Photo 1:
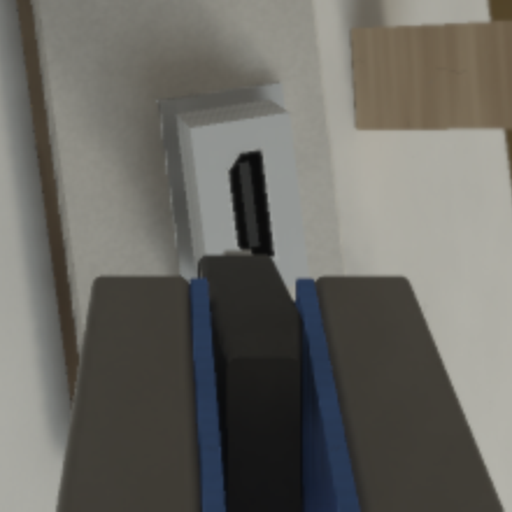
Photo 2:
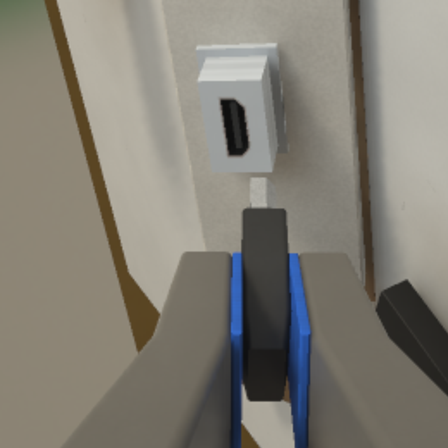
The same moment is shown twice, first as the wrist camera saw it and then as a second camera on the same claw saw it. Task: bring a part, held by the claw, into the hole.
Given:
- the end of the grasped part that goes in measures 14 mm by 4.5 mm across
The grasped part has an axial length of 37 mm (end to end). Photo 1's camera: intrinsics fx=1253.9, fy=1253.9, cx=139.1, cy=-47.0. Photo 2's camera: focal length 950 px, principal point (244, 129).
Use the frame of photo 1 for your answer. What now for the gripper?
Tilt the part's back end 9° to the right and 5° toward the bottom of the picture, pivoting on its tip. Turn it 8° anticlockwise, as seen from its back end. Shift the part 9.6 mm to the right and 3.8 mm toward the top of the picture. Then guide it straight in.
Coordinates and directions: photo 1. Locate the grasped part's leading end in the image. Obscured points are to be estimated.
(229, 317)
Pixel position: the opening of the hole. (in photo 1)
(250, 206)
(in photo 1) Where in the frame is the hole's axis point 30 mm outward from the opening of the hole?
(319, 277)
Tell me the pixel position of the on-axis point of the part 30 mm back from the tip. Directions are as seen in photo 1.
(255, 412)
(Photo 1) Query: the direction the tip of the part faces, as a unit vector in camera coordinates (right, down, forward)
[0.00, 0.03, 1.00]
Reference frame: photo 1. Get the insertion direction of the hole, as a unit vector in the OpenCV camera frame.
[-0.15, -0.05, 0.99]
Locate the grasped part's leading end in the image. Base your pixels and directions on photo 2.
(262, 205)
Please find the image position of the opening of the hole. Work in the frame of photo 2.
(235, 127)
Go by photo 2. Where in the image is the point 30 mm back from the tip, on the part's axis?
(265, 339)
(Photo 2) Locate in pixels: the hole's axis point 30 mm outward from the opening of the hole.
(209, 217)
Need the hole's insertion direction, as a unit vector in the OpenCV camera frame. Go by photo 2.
[0.15, -0.55, 0.82]
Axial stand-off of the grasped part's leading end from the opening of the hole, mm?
29.8 mm
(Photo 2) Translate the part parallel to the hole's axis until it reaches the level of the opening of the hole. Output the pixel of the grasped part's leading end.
(282, 116)
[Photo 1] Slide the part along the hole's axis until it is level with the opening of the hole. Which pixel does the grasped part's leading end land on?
(177, 238)
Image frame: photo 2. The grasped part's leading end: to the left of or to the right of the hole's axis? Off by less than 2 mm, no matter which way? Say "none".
Right
